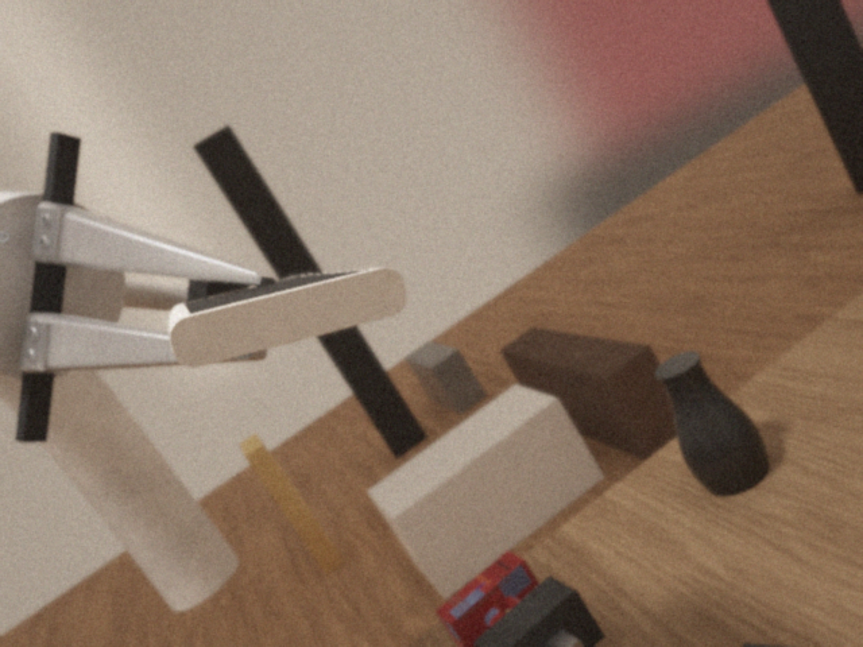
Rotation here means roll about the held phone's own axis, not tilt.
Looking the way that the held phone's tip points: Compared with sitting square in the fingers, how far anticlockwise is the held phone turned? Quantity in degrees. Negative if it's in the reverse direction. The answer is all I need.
-21
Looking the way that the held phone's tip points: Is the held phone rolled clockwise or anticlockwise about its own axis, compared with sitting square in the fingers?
Clockwise
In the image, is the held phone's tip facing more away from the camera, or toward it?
Toward
